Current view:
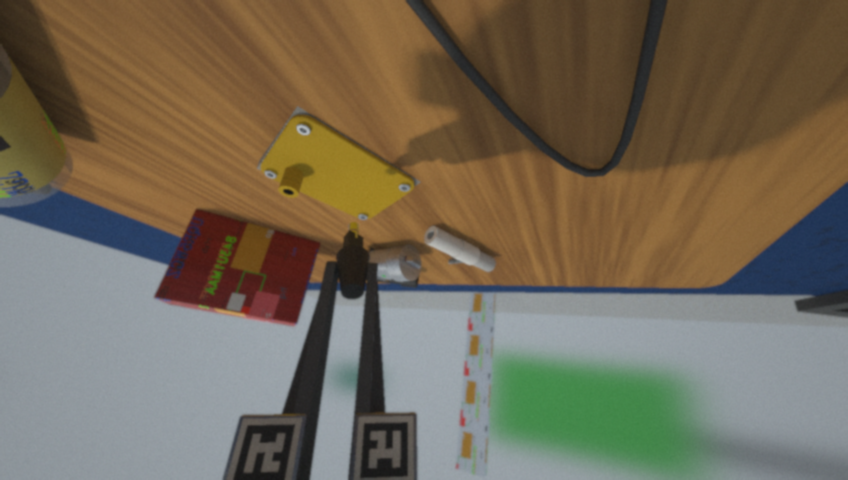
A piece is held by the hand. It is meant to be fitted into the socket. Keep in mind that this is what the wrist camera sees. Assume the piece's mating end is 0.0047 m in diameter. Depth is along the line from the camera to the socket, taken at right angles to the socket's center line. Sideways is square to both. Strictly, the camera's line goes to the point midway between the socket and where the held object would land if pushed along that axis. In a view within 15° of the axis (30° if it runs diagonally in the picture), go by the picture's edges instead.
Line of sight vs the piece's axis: 36 deg
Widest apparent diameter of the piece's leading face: 11 px
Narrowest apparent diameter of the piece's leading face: 8 px
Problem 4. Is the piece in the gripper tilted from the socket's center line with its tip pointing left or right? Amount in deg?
Left, 2 deg
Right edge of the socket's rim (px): (294, 193)
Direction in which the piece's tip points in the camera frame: [-0.16, -0.62, 0.77]
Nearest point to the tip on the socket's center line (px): (279, 219)
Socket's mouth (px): (288, 192)
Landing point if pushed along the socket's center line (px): (358, 198)
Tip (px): (353, 225)
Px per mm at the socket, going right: 2.3
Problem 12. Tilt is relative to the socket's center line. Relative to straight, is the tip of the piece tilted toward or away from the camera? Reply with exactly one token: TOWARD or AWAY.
AWAY
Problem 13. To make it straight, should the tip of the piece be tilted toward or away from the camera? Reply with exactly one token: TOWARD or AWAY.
TOWARD
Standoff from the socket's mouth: 15.1 mm
